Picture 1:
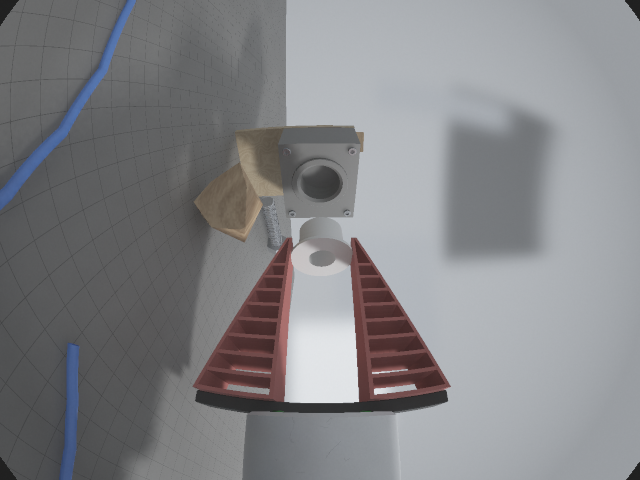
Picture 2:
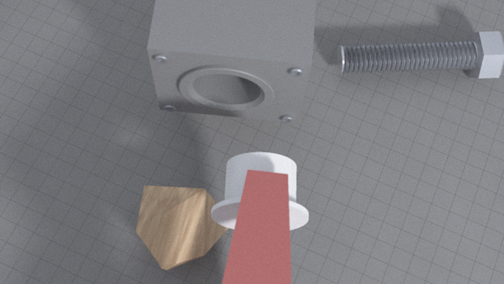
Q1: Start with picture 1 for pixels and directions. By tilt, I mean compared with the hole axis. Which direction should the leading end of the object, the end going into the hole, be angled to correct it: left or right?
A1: right
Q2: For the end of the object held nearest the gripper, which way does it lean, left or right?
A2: right
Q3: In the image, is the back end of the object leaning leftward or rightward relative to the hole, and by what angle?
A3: Rightward, 2°
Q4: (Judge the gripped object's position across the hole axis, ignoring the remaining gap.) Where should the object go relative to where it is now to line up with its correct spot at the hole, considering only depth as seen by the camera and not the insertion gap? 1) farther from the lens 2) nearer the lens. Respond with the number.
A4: 2
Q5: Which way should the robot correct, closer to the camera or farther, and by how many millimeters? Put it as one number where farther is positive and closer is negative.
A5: -18.1 mm
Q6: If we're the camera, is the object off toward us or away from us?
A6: away from us
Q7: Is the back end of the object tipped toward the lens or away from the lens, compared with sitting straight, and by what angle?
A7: Away from the lens, 3°
